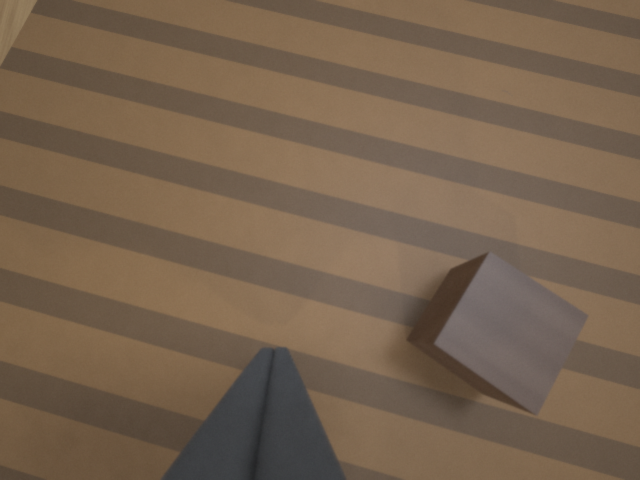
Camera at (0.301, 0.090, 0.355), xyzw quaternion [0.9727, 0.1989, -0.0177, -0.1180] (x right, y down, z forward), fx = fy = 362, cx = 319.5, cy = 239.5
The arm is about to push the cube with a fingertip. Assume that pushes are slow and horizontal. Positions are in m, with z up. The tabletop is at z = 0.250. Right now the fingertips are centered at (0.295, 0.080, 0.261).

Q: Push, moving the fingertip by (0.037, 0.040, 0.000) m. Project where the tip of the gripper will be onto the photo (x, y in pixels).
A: (469, 268)

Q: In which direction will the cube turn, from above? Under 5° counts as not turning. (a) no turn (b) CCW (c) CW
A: c

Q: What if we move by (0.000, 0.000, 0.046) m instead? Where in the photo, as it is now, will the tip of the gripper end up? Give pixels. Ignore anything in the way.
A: (235, 386)
